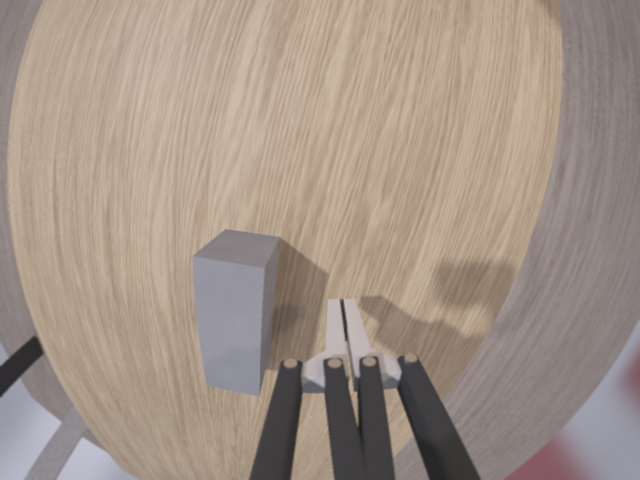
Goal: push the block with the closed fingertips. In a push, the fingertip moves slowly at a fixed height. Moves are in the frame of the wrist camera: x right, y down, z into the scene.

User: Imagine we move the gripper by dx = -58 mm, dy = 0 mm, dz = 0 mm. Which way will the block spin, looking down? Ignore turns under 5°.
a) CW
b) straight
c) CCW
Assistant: c

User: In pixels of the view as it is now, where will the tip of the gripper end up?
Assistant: [231, 304]

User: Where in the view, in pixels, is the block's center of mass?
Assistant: [239, 315]

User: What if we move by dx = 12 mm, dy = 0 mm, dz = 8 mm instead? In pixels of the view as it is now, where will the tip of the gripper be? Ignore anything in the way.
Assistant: [361, 302]

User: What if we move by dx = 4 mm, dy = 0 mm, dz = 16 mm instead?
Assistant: [346, 299]

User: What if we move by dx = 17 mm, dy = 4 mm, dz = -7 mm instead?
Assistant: [376, 317]
